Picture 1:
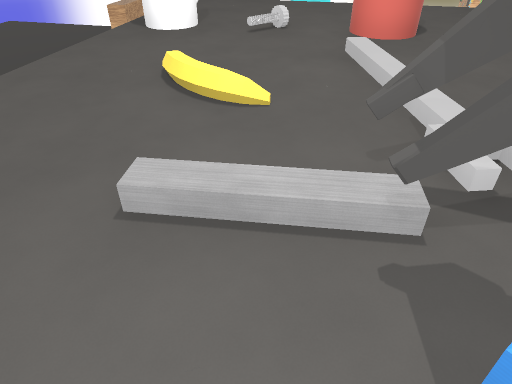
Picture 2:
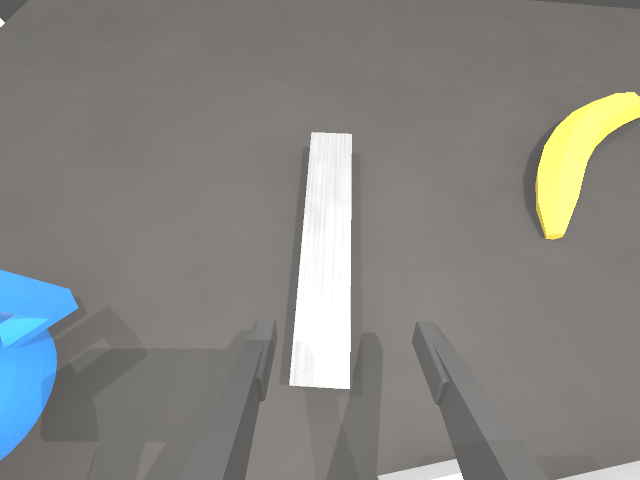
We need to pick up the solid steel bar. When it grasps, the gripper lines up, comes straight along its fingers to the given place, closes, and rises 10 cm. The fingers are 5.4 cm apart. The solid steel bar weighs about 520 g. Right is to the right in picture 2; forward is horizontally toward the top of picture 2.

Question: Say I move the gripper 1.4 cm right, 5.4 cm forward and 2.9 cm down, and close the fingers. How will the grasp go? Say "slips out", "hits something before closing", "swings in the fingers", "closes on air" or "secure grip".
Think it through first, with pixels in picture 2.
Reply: Open fingertips: (315, 235) and (409, 237)
Their height above the table: 1.1 cm
Way in: a finger hits the solid steel bar at (303, 257).
Answer: hits something before closing

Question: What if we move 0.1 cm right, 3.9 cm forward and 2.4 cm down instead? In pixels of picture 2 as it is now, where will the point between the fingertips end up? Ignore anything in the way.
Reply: (340, 257)

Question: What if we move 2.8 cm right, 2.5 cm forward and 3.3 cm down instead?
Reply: (388, 288)

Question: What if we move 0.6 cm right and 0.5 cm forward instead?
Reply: (358, 317)
